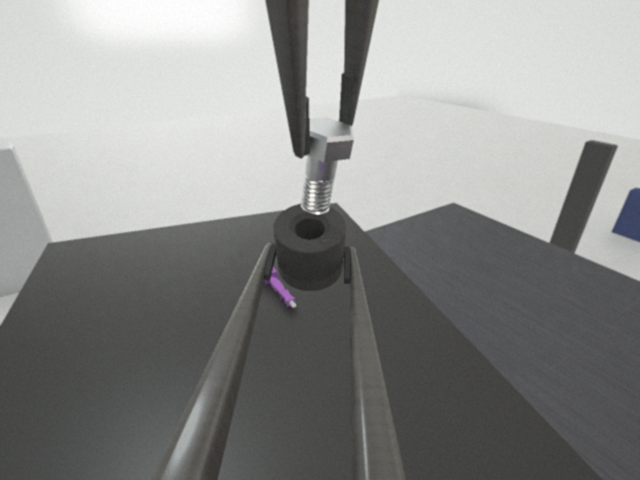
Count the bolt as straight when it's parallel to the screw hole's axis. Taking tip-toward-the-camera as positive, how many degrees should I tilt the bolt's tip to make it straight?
-8 degrees

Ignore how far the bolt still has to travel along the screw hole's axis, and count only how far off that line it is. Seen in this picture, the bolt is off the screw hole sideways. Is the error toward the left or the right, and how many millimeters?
Toward the right, 2.3 mm

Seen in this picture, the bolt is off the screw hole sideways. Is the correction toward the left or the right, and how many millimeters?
Toward the left, 2.3 mm

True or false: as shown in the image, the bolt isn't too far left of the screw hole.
True

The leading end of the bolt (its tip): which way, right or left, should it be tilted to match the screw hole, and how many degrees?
Right, 8°

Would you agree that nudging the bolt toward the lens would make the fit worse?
No
